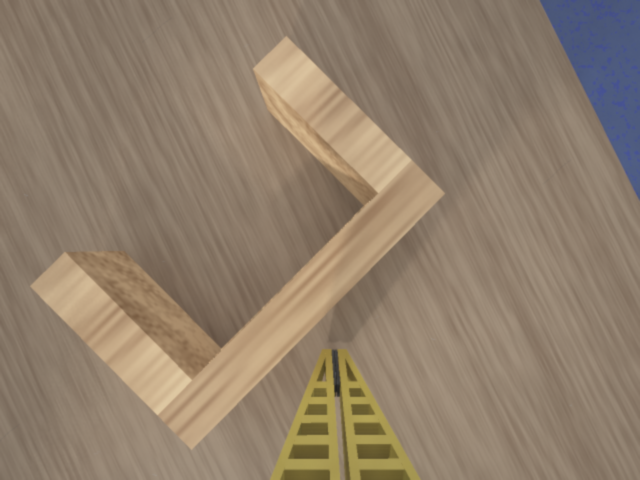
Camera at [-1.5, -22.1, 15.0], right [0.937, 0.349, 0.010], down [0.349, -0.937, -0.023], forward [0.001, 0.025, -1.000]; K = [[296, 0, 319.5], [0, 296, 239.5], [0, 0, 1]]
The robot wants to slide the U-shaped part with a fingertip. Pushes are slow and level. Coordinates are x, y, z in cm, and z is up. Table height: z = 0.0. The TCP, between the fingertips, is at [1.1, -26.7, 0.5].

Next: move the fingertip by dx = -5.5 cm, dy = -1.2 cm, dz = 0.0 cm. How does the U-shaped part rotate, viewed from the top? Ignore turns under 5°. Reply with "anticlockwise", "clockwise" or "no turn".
clockwise

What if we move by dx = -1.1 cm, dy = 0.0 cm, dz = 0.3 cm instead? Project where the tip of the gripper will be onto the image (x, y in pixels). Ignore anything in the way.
[313, 349]
